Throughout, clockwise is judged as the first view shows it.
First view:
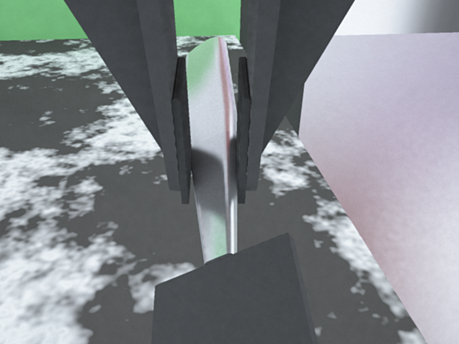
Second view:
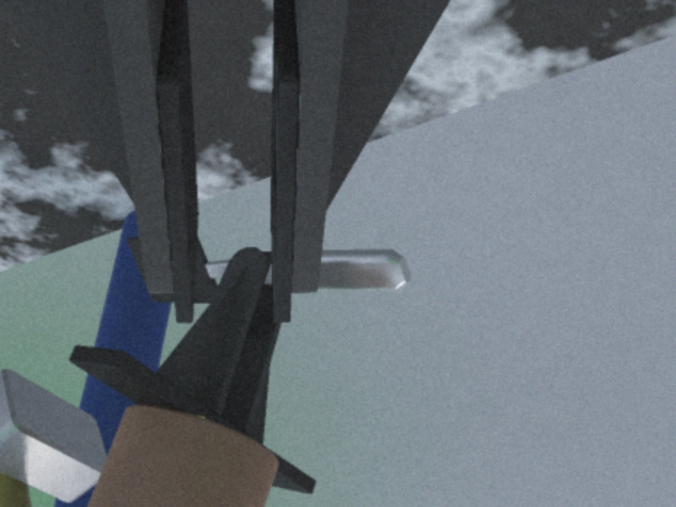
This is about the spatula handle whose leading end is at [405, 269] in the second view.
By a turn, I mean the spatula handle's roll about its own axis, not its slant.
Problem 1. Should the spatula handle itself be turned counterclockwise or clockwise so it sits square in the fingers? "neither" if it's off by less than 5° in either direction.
Clockwise

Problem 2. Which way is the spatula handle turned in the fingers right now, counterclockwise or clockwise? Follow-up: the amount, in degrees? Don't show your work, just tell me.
Counterclockwise, 31°
